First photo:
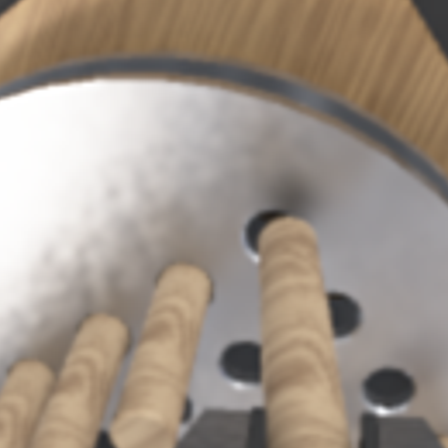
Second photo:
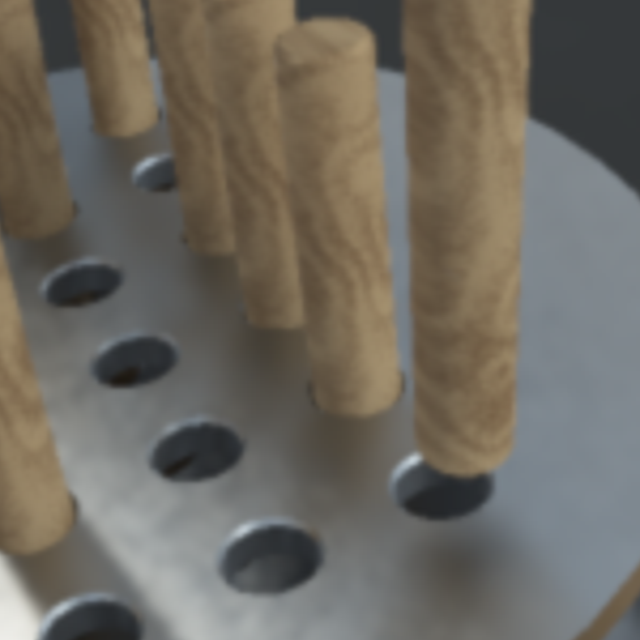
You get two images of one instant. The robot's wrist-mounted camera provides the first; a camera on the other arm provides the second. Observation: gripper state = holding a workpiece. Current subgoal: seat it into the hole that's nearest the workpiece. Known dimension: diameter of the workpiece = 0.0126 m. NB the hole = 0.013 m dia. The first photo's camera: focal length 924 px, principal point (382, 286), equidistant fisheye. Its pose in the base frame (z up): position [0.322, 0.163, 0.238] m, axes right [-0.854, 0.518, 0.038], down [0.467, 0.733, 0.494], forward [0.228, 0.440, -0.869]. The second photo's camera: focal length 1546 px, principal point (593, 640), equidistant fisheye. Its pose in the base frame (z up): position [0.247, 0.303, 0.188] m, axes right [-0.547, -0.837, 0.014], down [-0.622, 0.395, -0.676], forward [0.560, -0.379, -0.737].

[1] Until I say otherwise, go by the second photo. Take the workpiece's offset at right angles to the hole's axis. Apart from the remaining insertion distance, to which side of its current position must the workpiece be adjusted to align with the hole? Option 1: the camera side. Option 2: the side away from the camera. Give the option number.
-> 2
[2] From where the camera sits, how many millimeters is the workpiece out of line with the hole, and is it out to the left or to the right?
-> 3 mm, to the right
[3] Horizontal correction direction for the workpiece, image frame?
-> left
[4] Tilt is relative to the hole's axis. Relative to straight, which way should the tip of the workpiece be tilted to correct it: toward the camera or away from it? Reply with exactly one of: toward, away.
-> toward
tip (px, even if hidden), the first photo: (287, 243)
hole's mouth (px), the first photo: (272, 237)
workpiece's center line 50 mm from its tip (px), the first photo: (299, 367)
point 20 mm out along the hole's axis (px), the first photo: (266, 280)
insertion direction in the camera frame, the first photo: [-0.04, -0.49, 0.87]
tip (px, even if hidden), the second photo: (464, 444)
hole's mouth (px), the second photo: (442, 483)
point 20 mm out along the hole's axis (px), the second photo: (434, 364)
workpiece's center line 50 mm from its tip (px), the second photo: (465, 112)
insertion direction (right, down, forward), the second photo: [-0.01, 0.68, 0.74]
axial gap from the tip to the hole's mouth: 10 mm
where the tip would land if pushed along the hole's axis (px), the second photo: (468, 504)
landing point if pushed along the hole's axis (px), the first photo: (290, 222)
